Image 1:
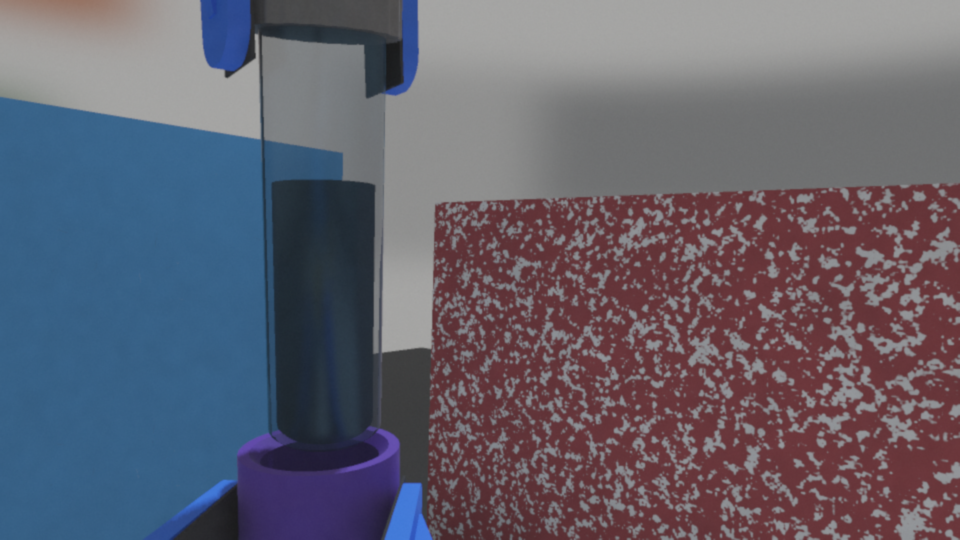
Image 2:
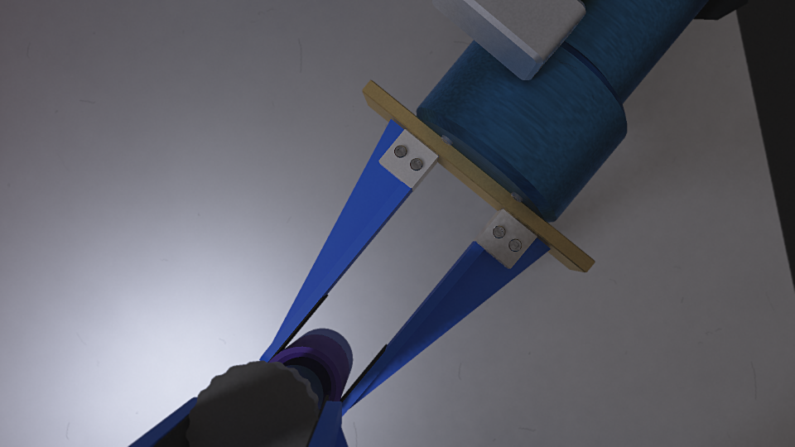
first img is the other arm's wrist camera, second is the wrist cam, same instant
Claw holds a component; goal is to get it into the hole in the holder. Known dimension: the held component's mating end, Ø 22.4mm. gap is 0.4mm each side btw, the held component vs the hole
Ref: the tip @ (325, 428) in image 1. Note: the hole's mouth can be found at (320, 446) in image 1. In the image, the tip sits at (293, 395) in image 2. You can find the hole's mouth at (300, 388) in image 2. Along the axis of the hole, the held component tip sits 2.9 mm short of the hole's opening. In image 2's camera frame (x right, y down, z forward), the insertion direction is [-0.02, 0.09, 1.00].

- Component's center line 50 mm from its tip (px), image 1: (324, 182)
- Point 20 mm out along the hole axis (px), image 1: (319, 347)
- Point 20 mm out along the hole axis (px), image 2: (291, 400)
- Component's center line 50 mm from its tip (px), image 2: (276, 409)
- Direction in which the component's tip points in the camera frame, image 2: [-0.09, 0.23, 0.97]
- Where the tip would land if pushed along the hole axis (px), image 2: (294, 393)
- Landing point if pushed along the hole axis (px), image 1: (325, 442)
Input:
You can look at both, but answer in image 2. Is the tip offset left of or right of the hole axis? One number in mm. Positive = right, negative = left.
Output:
-2.2
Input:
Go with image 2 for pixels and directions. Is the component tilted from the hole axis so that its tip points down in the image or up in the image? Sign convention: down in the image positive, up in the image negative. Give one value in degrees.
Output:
+8.0
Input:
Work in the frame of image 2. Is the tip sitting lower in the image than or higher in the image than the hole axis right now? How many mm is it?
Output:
Lower, 2.0 mm
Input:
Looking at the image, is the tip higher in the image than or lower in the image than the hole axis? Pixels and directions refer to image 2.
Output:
Lower
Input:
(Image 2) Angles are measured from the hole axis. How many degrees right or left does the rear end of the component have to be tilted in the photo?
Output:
4.0° left.
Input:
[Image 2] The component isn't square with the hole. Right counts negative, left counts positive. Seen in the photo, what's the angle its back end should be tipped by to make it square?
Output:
4.0°
